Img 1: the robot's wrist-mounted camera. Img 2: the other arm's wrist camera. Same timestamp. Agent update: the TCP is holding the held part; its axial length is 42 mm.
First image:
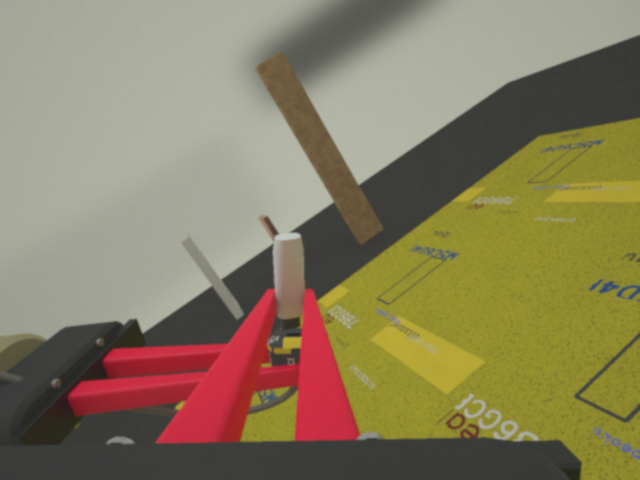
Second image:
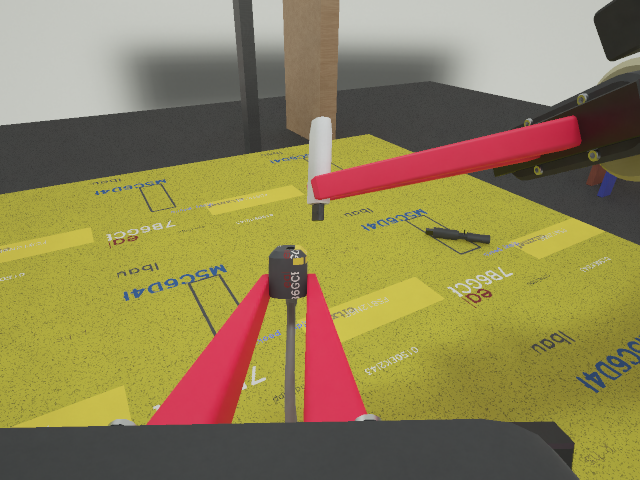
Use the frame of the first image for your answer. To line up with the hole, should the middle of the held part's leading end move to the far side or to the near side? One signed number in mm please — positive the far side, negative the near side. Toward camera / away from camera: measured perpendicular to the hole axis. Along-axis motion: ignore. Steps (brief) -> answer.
The first image: tip at (291, 327), hole at (295, 335)
The second image: tip at (317, 220), hole at (290, 248)
Let g be the gap along the axis, d the offset away from the first image's camera, and s the offset to the right in the first image
s ≈ -1.4 mm
In the first image it looks 3.4 mm out along the axis: 0.85 g + 0.53 d = 3.4
In the second image it looks 11.4 mm across the axis (right is positive): -0.98 d - 0.19 s = 11.4
Solving: g = 11.1 mm, d = -11.4 mm
Answer: 11.4
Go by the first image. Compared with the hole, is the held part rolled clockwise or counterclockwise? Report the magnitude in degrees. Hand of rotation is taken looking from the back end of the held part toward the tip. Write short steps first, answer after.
Across its tip, its midline runs from (281, 329) to (300, 325)
Matched to the hole, that would run from (281, 326) to (300, 328)
So it's rolled about 25° counterclockwise
Answer: counterclockwise, 25 degrees
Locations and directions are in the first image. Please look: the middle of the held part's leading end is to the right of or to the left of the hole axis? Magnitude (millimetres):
left, 1.4 mm
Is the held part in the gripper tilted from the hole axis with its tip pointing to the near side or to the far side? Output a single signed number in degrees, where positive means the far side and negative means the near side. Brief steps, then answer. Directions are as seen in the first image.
Tip at (291, 327)
30 mm back along its center line: (288, 264)
If it were straight, that would be at (281, 262)
The difference has a component of 2.1 px to the near side
At about 0.94 px/mm, that's 2.1 / 0.94 = 2.2 mm
Its back end leans asin(2.2 / 30) = 4° that way, so its tip points to the far side
Answer: 4
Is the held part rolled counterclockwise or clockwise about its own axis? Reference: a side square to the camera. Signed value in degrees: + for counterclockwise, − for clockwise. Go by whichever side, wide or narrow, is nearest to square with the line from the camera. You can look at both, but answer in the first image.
14
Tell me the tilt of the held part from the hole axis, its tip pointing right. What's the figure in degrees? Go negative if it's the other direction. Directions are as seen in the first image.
-5
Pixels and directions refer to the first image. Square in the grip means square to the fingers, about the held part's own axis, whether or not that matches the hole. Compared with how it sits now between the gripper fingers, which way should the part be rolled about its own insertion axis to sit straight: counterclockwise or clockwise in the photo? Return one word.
clockwise
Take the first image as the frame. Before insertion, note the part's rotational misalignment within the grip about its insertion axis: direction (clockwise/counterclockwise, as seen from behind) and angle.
Counterclockwise, 17°
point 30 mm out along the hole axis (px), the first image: (287, 275)
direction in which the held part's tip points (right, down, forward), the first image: [0.01, 0.92, 0.40]
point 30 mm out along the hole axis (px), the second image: (289, 174)
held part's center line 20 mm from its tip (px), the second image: (319, 172)
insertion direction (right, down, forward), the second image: [0.01, 0.99, 0.10]
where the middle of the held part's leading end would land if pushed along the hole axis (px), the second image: (317, 247)
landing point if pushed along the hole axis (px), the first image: (294, 349)
